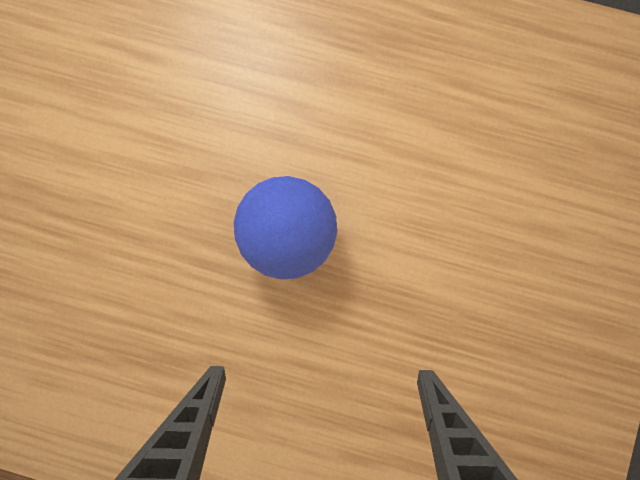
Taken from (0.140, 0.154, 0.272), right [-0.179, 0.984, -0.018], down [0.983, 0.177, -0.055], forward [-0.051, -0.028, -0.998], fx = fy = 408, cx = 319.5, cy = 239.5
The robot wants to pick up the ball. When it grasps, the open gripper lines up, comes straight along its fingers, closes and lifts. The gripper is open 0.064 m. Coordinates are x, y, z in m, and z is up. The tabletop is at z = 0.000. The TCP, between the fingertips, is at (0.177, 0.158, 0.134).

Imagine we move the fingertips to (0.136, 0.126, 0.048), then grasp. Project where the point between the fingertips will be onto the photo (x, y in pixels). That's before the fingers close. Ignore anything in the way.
(278, 247)

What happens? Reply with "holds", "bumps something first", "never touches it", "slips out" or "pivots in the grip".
slips out

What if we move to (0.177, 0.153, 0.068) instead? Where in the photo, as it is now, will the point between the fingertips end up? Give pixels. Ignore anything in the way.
(312, 336)

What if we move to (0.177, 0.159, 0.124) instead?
(323, 367)
